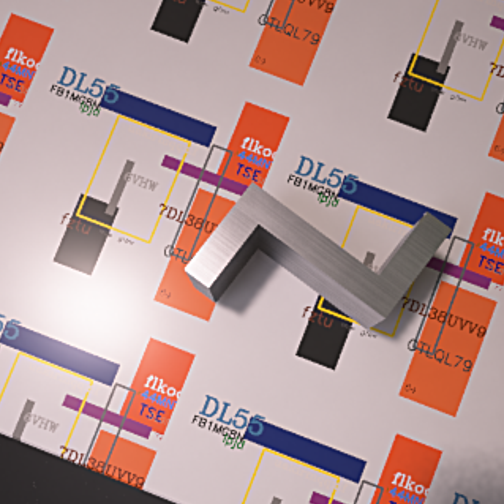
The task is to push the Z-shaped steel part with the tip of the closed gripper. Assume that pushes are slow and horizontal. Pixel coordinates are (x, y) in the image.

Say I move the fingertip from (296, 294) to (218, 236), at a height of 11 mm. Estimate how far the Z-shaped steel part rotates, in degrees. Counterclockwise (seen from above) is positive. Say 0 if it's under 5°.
-11
